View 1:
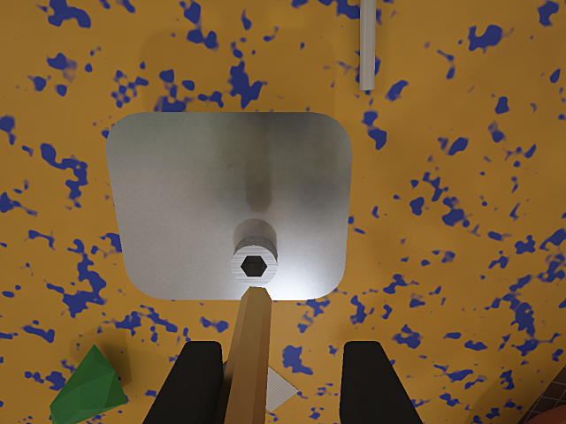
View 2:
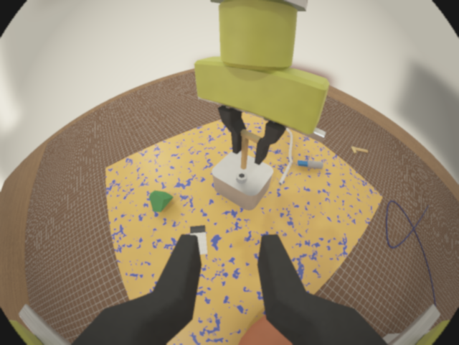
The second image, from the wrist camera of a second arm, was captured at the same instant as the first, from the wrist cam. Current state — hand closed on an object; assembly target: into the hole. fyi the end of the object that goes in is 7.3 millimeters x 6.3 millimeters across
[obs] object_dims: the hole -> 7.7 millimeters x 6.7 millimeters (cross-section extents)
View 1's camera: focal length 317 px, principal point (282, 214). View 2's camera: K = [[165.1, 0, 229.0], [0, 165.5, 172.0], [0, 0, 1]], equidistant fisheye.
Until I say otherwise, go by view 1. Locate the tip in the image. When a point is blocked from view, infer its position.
(256, 297)

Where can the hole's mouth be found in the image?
(253, 266)

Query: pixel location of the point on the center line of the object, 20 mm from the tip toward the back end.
(248, 359)

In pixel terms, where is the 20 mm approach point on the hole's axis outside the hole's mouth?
(246, 307)

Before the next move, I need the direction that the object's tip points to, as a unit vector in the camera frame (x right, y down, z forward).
[0.00, -0.31, 0.95]

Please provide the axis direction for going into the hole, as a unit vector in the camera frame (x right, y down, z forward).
[0.00, -0.31, 0.95]

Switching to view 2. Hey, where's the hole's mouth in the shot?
(241, 175)

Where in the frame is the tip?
(243, 167)

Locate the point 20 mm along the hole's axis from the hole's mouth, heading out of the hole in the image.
(242, 163)

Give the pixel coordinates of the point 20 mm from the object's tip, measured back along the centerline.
(244, 154)

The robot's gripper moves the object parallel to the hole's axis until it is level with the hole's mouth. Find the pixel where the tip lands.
(243, 176)

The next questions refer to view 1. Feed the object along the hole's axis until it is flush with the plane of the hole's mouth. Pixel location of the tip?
(261, 267)

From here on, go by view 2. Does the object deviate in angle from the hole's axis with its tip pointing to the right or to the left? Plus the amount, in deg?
0°

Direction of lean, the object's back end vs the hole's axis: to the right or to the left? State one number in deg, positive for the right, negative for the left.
0

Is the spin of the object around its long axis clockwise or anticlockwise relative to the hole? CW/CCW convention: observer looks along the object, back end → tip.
clockwise

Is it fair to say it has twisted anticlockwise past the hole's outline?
No

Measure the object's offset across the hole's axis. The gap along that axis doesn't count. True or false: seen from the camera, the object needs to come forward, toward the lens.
False

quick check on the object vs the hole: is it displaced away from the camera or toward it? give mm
toward the camera, 1.3 mm

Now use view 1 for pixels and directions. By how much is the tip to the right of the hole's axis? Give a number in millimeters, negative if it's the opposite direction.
2.0
